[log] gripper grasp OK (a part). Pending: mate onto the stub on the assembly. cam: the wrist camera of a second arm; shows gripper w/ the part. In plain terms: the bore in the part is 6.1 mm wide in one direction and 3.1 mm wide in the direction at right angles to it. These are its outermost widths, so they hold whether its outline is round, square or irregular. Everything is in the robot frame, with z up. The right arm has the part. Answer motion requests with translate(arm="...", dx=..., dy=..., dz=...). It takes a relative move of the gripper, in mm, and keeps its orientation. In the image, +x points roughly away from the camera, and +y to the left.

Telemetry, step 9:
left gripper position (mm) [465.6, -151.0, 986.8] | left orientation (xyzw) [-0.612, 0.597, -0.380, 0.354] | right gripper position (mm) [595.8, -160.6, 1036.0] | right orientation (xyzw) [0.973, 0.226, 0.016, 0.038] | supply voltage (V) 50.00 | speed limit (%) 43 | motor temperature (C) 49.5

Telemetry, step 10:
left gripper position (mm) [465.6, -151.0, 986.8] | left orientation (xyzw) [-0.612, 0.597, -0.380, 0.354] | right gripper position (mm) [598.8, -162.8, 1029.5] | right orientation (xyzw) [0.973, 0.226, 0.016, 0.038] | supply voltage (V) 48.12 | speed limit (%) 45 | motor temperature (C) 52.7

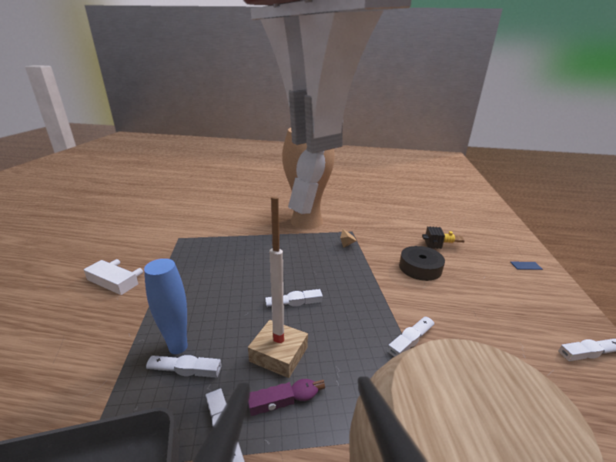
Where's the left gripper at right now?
[465.6, -151.0, 986.8]
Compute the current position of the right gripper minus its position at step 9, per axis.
[3.0, -2.2, -6.5]
